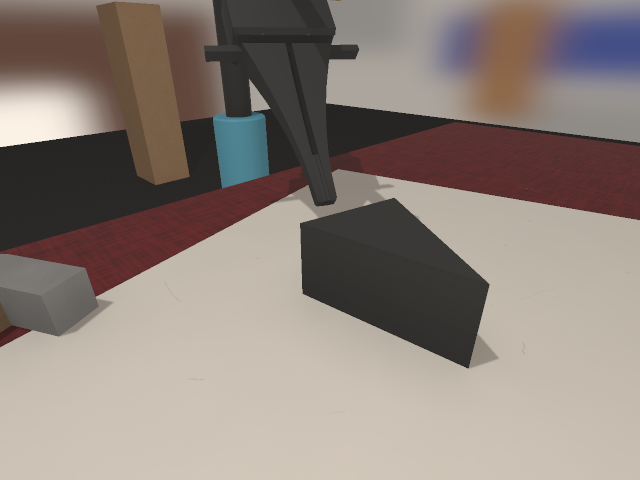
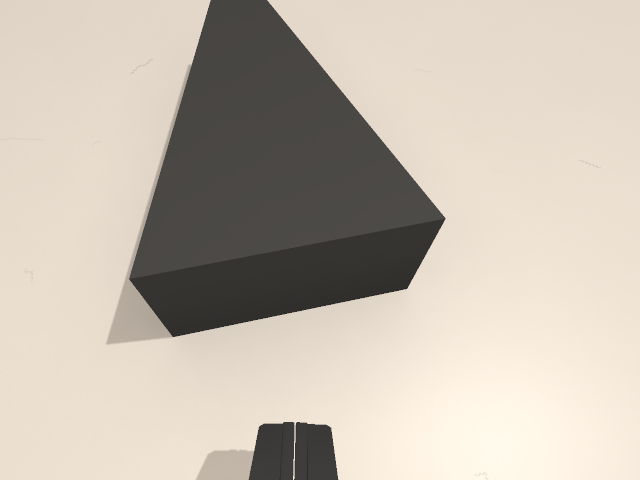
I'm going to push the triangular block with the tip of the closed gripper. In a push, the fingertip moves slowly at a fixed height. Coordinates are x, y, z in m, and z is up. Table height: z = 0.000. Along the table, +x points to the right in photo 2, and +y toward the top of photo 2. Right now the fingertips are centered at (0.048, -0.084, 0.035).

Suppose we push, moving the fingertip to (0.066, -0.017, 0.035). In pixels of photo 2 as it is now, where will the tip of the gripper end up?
(376, 148)

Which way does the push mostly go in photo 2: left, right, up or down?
up

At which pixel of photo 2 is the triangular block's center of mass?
(270, 180)

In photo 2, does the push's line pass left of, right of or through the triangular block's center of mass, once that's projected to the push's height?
Right of it

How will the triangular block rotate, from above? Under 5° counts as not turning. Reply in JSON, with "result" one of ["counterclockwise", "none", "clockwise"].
{"result": "counterclockwise"}

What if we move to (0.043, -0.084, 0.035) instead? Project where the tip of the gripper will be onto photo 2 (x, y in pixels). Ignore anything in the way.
(267, 434)

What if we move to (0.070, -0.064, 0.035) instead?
(402, 337)

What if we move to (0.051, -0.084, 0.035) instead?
(310, 437)

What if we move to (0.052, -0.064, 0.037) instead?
(314, 331)

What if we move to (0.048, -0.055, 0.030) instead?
(297, 302)

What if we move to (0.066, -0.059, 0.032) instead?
(378, 317)

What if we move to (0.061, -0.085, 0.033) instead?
(359, 445)
